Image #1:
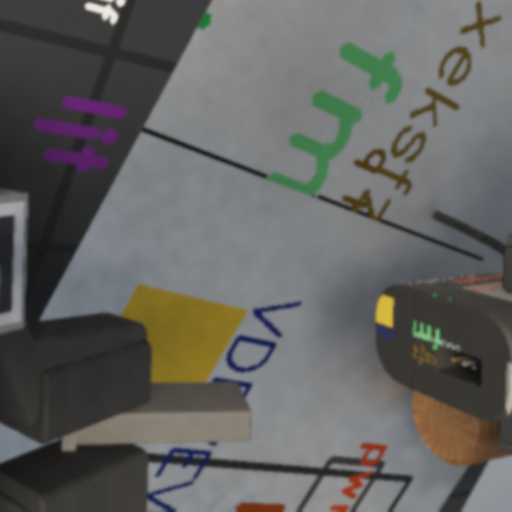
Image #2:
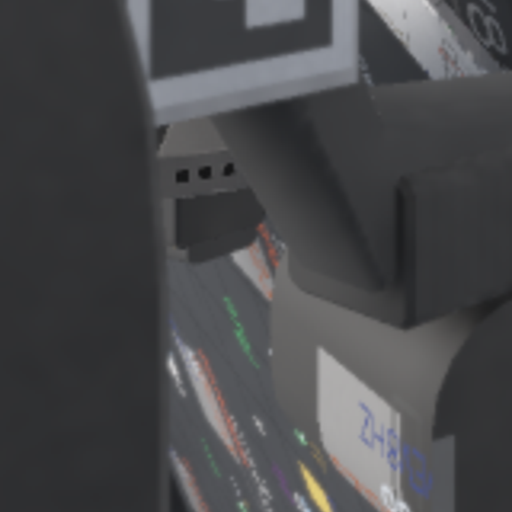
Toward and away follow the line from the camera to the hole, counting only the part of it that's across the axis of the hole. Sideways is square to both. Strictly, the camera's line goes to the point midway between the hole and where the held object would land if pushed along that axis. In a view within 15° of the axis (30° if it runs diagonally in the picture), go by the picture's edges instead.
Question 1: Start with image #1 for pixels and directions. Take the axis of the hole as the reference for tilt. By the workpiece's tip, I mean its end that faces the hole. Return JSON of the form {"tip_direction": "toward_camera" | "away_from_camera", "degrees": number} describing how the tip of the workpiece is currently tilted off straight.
{"tip_direction": "toward_camera", "degrees": 20}
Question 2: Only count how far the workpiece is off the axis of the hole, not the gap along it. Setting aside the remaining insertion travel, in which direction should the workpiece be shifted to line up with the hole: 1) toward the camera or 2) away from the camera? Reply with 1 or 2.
2
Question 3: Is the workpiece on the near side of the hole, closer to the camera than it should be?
Yes
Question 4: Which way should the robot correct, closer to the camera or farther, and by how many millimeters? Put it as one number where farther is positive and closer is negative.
+0.7 mm
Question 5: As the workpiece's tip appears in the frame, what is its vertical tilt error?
Tip tilted down
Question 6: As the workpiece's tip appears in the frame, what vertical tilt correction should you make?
Tip tilted up
